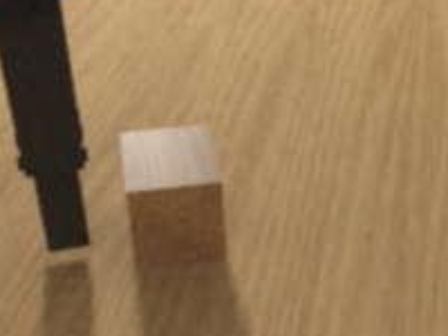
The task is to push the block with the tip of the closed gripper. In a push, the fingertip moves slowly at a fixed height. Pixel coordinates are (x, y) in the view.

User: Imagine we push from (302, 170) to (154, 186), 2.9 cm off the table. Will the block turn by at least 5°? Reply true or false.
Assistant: true
